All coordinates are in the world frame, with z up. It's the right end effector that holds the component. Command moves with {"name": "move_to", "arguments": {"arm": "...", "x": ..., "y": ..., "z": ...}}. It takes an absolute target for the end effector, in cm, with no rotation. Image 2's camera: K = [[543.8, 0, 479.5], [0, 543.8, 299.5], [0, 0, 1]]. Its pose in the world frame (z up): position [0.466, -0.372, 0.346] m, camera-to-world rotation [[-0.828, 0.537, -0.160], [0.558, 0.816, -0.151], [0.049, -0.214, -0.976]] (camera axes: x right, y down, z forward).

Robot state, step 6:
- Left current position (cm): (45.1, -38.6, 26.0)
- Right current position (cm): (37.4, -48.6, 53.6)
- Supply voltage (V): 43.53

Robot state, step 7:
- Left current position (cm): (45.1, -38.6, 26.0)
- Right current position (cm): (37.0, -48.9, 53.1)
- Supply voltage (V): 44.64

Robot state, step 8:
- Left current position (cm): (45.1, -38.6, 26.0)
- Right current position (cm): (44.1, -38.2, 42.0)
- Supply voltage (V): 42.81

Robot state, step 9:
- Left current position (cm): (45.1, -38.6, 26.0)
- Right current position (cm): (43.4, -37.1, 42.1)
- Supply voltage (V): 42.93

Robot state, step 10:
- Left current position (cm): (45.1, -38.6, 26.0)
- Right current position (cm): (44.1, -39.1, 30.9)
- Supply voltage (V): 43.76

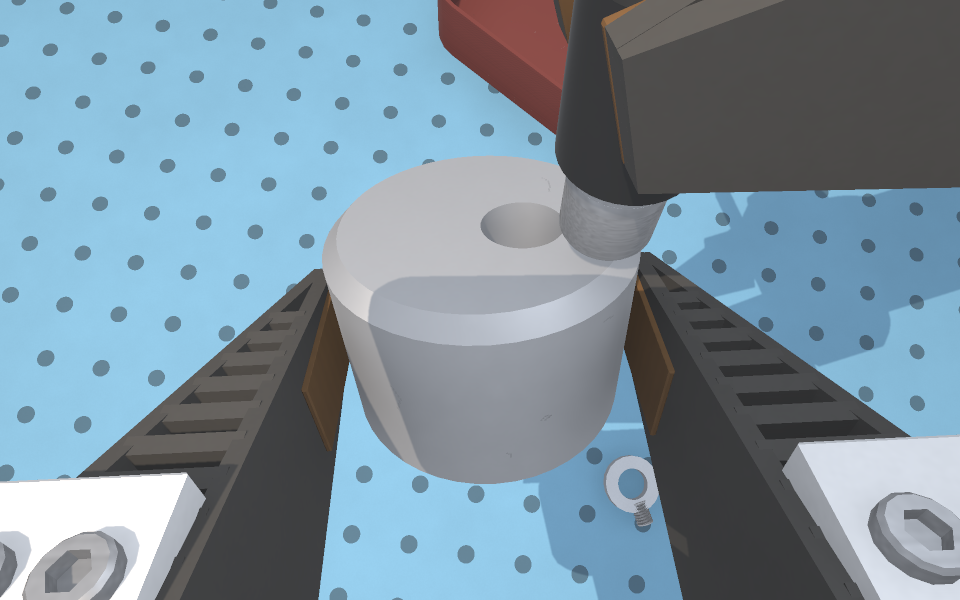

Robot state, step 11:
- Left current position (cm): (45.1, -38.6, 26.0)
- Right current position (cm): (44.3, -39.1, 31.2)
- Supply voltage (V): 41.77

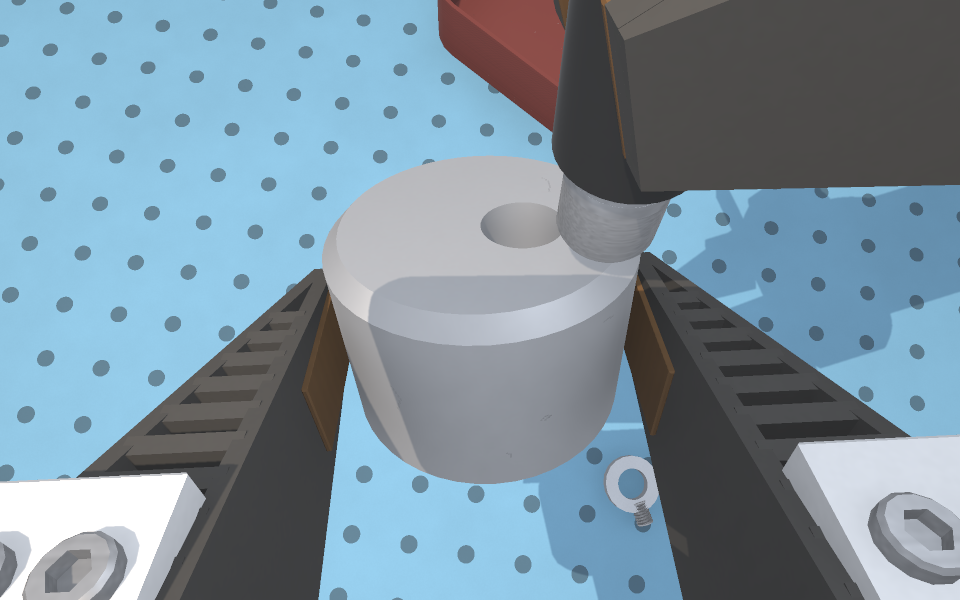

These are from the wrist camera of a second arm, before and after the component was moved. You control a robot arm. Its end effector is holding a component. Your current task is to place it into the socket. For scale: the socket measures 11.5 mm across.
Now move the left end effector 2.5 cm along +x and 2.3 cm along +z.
{"name": "move_to", "arguments": {"arm": "left", "x": 47.6, "y": -38.6, "z": 28.3}}
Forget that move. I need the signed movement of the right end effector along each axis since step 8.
(0.2, -0.9, -10.8)
